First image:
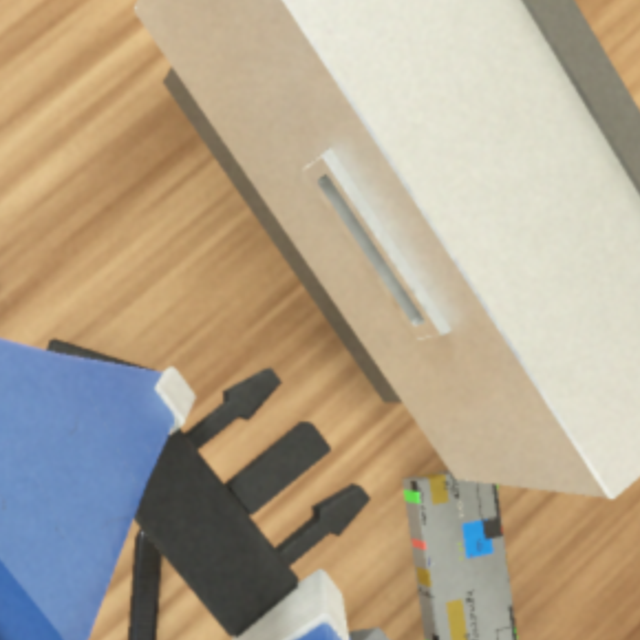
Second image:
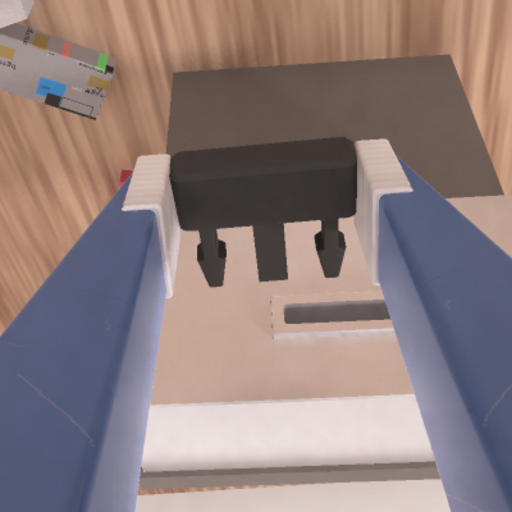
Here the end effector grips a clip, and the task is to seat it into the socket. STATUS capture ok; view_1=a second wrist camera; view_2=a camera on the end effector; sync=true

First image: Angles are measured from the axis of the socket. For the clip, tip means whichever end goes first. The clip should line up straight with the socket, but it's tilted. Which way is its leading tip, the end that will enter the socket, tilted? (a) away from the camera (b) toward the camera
b
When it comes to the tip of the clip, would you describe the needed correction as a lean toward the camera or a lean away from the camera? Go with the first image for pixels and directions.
Away
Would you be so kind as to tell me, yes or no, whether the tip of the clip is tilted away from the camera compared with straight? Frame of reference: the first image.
No
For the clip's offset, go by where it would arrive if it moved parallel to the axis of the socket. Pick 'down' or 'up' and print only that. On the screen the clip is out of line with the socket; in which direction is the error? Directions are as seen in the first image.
down
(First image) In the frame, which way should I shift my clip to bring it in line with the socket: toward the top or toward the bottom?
top
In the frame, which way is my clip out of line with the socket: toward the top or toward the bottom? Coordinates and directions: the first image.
bottom
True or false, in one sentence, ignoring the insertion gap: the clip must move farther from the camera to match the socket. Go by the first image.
True, it must move farther from the camera.
